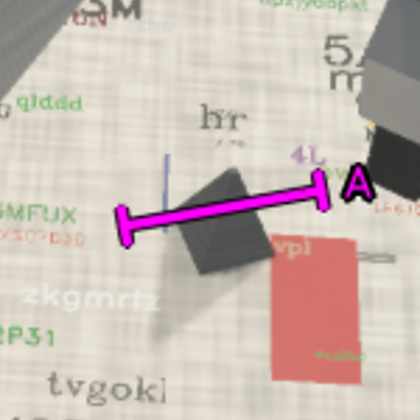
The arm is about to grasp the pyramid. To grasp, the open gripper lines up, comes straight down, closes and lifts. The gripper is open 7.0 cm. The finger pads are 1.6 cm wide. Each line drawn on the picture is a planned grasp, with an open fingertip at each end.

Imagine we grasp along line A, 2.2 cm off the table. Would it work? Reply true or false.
true
